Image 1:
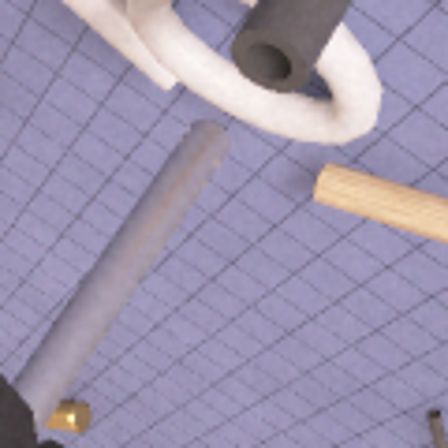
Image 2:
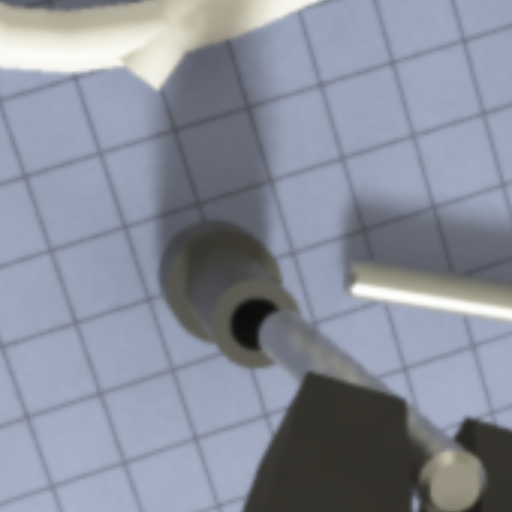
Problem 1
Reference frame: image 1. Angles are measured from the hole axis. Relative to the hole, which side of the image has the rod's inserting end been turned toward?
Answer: Right

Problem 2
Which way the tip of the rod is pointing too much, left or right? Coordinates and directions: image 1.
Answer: It points too much to the right.

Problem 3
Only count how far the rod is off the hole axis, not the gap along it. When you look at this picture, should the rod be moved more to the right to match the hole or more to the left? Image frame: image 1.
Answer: right

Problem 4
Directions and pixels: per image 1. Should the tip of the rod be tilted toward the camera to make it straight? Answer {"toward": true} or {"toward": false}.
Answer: {"toward": true}
